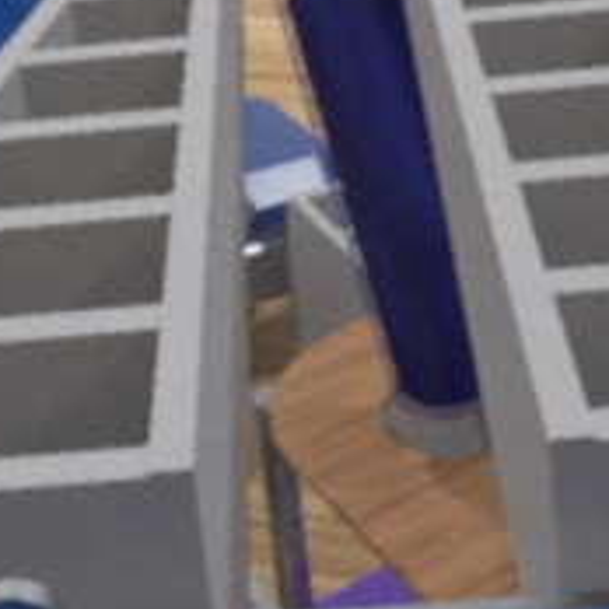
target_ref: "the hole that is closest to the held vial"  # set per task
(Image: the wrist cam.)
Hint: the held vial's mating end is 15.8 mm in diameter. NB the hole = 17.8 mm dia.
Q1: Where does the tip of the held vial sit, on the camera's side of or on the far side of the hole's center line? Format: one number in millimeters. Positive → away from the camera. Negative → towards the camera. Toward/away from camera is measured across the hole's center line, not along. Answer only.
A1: -7.9
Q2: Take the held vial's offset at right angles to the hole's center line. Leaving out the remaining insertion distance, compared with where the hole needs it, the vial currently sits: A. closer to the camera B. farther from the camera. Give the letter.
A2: A
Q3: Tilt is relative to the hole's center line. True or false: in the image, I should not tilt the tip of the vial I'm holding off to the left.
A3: False
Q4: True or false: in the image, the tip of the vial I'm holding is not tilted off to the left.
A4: True
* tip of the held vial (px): (453, 381)
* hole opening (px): (447, 412)
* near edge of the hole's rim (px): (451, 457)
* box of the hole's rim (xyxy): [379, 370, 516, 457]
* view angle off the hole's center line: 53°
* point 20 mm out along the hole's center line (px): (436, 278)
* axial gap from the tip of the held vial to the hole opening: 10.5 mm
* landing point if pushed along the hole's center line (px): (459, 452)
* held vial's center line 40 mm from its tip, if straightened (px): (428, 91)
